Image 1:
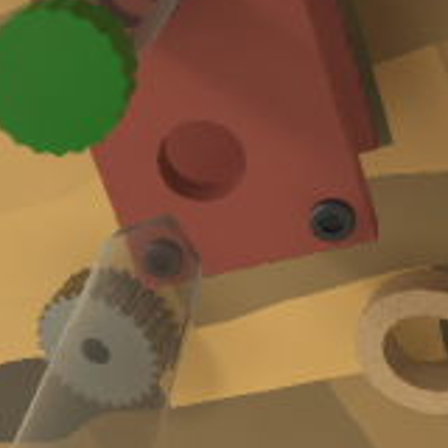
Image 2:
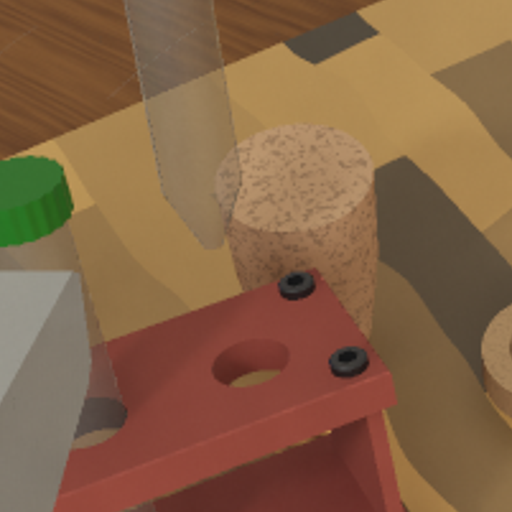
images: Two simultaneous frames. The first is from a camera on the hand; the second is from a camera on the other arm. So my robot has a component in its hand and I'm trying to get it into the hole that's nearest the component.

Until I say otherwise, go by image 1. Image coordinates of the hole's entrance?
(200, 161)
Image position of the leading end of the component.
(166, 224)
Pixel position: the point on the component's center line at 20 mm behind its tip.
(137, 305)
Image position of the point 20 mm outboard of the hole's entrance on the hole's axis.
(180, 215)
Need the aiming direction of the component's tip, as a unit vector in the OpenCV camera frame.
[0.31, -0.50, 0.81]
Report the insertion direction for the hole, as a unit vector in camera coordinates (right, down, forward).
[0.31, -0.45, 0.84]
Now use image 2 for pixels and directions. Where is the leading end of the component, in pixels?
(213, 244)
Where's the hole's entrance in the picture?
(250, 362)
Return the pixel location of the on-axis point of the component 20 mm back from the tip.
(194, 140)
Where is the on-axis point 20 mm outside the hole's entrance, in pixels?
(226, 267)
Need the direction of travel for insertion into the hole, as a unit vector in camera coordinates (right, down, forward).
[0.12, 0.85, 0.52]
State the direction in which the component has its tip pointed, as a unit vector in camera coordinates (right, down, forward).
[0.07, 0.85, 0.52]
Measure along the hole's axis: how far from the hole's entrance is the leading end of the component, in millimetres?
26 mm
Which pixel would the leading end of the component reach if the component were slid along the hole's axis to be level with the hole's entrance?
(244, 366)
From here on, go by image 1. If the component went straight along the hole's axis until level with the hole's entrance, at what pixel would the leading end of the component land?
(194, 154)
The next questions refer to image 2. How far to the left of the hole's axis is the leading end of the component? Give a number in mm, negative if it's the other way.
1
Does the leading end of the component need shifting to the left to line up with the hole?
no
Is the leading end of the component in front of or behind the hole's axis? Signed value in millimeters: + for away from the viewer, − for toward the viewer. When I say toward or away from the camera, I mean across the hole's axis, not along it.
-1
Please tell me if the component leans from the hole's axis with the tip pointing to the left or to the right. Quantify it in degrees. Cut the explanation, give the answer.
3 degrees left
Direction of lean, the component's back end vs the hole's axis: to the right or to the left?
right
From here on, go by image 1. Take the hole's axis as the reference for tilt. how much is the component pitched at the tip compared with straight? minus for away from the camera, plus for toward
+3°
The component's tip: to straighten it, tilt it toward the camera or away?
Away, by 3°.
